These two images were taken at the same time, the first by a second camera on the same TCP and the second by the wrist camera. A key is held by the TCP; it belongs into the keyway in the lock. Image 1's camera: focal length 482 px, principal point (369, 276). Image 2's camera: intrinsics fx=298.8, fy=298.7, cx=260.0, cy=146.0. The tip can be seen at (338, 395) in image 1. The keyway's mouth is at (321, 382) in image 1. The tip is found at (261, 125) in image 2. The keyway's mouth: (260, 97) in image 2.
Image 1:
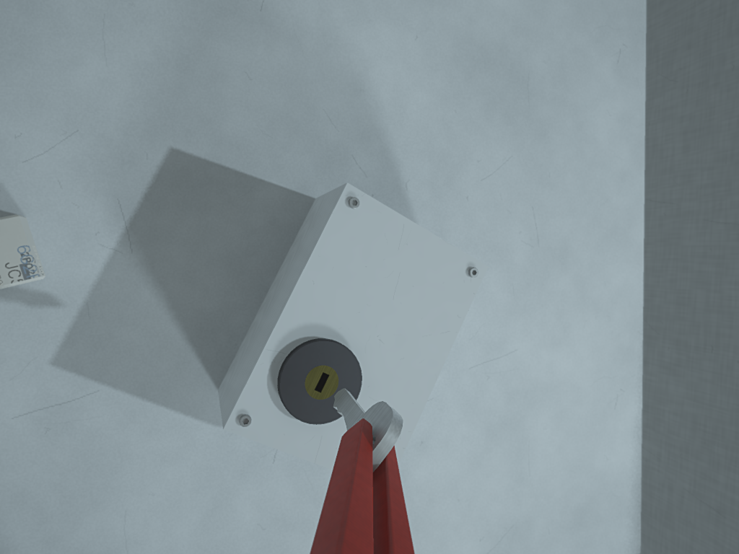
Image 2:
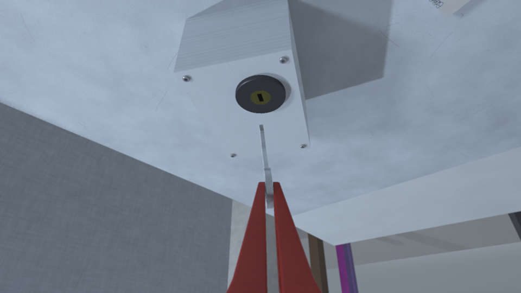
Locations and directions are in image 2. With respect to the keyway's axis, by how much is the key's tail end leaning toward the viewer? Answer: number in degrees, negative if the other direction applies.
3
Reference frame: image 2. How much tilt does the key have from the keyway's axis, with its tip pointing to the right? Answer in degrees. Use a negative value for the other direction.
-5
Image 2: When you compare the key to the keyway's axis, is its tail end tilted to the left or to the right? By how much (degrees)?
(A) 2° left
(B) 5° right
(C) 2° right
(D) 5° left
B
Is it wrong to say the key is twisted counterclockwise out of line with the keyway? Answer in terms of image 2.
Yes
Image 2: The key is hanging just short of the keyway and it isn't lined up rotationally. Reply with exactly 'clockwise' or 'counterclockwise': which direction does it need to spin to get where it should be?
counterclockwise
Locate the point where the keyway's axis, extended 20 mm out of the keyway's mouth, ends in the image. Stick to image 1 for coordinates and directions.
(336, 397)
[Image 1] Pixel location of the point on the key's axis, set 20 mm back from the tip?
(351, 414)
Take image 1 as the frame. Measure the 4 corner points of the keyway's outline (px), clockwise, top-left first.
(322, 372), (329, 374), (320, 392), (314, 390)
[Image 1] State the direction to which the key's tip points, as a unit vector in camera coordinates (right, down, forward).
[-0.24, -0.02, 0.97]
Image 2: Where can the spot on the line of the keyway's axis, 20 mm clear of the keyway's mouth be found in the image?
(260, 123)
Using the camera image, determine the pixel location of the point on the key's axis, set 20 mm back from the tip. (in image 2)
(264, 154)
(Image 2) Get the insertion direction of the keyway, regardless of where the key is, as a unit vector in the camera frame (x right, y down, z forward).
[0.00, -0.83, 0.56]
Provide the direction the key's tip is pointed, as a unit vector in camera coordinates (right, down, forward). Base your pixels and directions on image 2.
[-0.09, -0.80, 0.59]
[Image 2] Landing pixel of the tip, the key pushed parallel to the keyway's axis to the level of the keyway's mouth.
(261, 98)
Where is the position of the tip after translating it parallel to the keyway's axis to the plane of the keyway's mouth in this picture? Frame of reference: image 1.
(322, 379)
